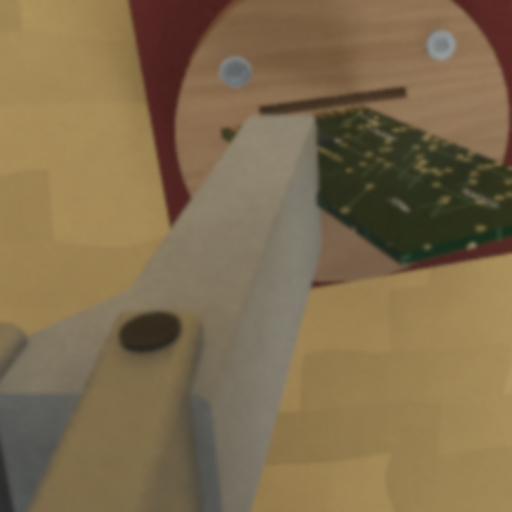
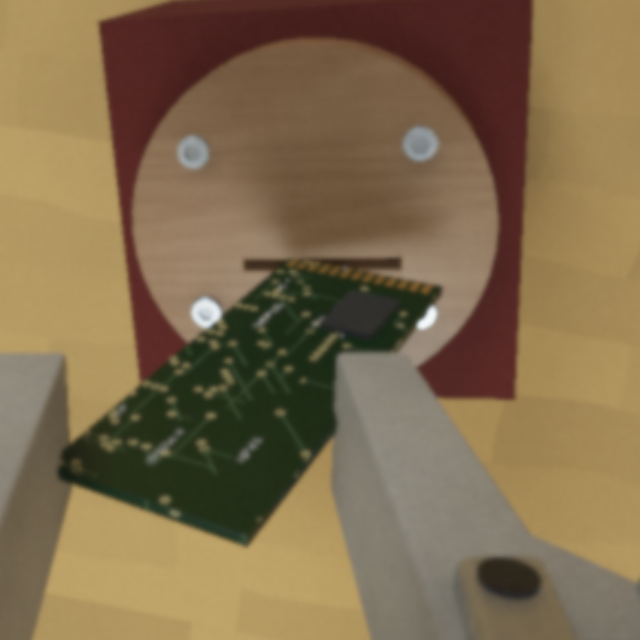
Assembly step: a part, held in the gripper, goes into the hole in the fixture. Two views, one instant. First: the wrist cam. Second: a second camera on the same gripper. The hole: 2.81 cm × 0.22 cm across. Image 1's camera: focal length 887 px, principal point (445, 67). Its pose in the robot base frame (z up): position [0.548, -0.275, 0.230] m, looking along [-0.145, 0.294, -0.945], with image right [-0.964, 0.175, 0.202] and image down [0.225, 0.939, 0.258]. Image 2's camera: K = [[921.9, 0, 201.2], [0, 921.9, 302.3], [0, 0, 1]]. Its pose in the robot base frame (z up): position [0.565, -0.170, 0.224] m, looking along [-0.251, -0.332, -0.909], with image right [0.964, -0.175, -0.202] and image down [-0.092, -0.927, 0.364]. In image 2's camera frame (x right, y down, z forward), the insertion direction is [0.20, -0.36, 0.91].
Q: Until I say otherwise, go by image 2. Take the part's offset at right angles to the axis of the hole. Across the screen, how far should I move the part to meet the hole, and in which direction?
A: 7.6 mm to the left
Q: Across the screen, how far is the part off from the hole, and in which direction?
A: 7.6 mm to the right
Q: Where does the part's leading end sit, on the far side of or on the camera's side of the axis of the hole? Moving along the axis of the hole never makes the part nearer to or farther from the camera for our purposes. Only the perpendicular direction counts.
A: Camera's side
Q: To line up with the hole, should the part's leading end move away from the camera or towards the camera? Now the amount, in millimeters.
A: 2.0 mm away
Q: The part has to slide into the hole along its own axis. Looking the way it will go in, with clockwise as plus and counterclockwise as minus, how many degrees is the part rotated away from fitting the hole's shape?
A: +4°
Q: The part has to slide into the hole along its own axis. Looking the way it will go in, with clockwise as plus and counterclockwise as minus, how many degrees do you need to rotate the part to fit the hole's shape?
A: -4°
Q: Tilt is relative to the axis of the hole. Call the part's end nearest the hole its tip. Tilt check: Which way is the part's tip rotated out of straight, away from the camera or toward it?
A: The tip is rotated 8° toward the camera.
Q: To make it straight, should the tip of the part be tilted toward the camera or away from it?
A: The tip should be tilted 8° away from the camera.
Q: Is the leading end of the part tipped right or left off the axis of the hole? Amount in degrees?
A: 18° right
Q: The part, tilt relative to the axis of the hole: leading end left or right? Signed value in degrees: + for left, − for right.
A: -18
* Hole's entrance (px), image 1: (333, 102)
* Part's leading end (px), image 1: (294, 120)
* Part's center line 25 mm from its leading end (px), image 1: (351, 150)
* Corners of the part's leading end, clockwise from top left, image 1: (220, 128), (362, 105), (363, 113), (220, 137)
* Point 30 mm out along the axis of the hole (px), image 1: (349, 157)
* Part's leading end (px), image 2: (363, 274)
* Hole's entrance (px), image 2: (321, 264)
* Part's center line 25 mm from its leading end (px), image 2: (302, 337)
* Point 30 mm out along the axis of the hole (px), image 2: (304, 330)
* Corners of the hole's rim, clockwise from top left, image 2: (243, 259), (401, 258), (401, 269), (244, 271)
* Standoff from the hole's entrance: 6.4 mm
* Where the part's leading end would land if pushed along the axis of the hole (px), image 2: (365, 262)
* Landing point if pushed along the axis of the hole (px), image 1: (293, 109)
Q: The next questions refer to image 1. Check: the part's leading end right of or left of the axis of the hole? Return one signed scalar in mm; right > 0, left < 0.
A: -7.8
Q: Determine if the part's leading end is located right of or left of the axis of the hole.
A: Left
